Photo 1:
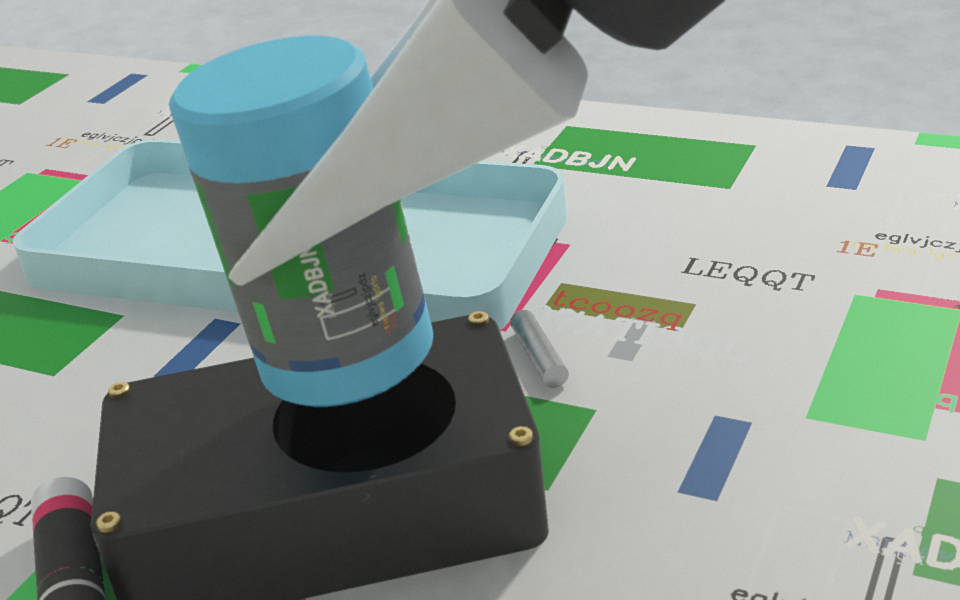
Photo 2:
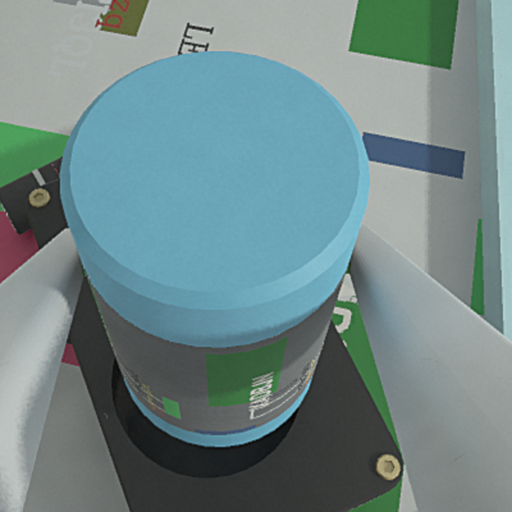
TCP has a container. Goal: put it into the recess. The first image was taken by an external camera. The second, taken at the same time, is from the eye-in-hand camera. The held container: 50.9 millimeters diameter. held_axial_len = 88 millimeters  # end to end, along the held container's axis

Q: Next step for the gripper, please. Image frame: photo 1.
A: Tilt the container's back end 4 degrees right, pivoting on its lower end. Shift the container 1.5 mm right and 4.1 mm to the near side. Then slide it straight in.
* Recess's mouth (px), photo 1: (364, 411)
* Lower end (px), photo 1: (348, 356)
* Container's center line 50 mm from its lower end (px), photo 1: (303, 204)
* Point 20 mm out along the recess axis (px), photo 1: (353, 356)
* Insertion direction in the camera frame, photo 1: [0.11, 0.83, 0.54]
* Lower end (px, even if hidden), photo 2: (217, 349)
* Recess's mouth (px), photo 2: (206, 377)
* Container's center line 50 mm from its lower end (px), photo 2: (216, 265)
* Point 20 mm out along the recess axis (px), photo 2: (205, 358)
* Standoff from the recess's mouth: 17.6 mm
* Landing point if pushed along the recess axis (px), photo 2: (218, 366)
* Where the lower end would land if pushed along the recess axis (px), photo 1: (357, 404)
